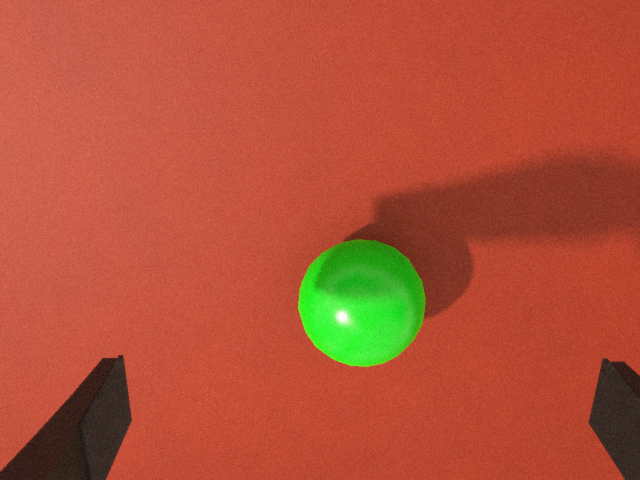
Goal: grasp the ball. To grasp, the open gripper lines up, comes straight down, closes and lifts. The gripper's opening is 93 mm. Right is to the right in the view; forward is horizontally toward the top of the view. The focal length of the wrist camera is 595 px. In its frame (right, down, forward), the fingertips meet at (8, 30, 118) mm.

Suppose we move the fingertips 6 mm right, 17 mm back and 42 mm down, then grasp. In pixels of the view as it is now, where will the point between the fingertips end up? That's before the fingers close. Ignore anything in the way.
(369, 347)

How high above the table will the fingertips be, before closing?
38 mm

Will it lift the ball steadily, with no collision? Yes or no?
No
